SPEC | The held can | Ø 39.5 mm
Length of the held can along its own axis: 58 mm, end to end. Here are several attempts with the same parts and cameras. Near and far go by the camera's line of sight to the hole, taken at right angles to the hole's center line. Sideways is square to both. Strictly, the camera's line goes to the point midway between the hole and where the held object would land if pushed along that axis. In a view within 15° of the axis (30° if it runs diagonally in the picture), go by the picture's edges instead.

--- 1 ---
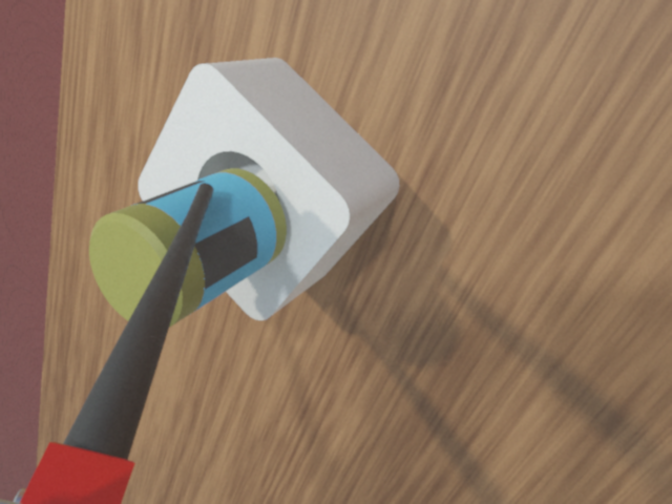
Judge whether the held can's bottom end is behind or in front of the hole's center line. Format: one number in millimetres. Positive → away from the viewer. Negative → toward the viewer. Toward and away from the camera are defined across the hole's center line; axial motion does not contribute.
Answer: -3.4

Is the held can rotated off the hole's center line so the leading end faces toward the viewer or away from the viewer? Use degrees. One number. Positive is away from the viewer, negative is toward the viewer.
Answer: -2
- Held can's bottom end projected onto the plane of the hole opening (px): [249, 215]

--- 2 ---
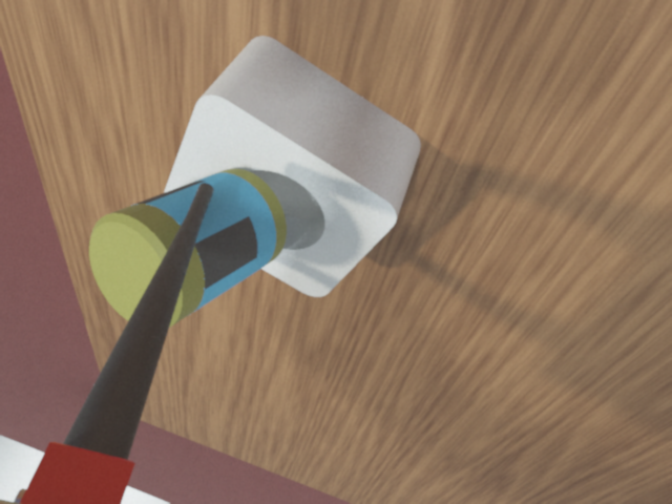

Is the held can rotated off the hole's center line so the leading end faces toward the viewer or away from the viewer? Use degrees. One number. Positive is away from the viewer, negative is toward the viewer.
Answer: 11
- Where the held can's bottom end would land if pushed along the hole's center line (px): [255, 203]

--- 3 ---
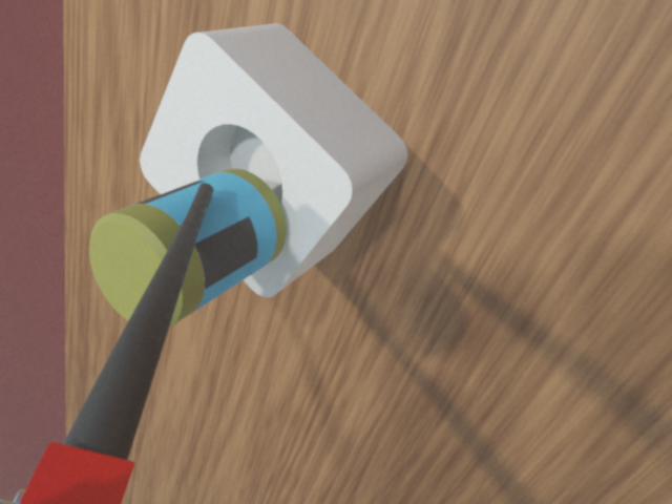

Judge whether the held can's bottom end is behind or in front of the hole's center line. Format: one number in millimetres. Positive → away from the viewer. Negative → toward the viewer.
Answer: 4.2

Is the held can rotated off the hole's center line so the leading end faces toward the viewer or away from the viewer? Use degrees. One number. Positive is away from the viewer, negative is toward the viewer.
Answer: 1
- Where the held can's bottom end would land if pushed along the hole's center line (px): [248, 216]

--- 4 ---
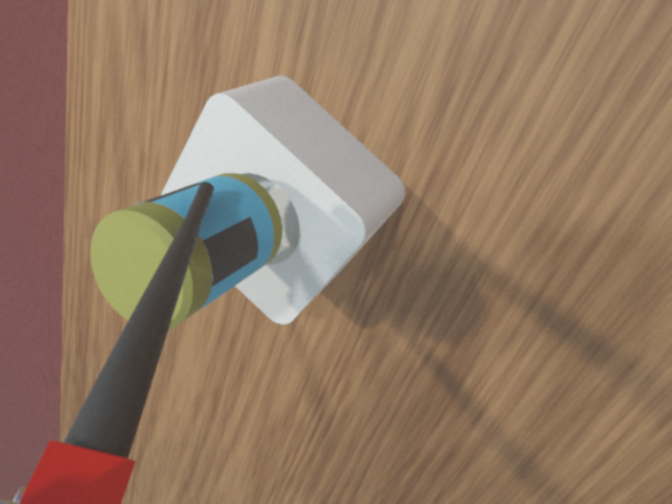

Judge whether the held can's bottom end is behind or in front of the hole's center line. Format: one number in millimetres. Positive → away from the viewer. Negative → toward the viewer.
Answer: -6.0

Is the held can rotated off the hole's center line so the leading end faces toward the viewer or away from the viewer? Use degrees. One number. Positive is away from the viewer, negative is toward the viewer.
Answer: 5
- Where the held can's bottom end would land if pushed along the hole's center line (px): [261, 207]

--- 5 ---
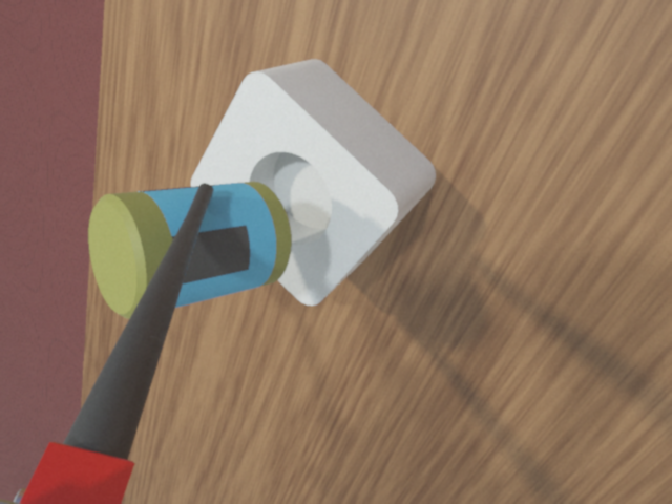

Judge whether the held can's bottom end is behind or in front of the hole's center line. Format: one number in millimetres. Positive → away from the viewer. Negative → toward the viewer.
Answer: -3.1

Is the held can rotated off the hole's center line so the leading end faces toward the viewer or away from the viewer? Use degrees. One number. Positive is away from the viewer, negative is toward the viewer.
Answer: -10
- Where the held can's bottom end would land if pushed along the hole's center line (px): [300, 208]

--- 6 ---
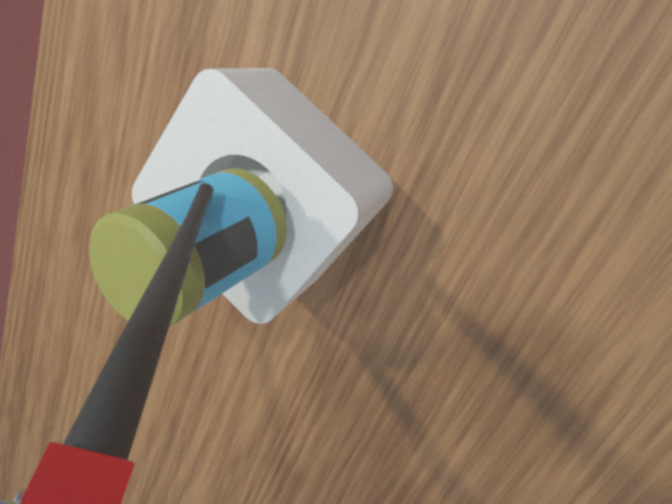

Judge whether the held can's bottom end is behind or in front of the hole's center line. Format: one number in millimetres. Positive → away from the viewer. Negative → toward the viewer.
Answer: -4.2

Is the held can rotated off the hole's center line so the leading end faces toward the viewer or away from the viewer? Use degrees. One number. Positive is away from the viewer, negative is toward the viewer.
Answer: -10
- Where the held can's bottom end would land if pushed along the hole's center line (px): [253, 214]
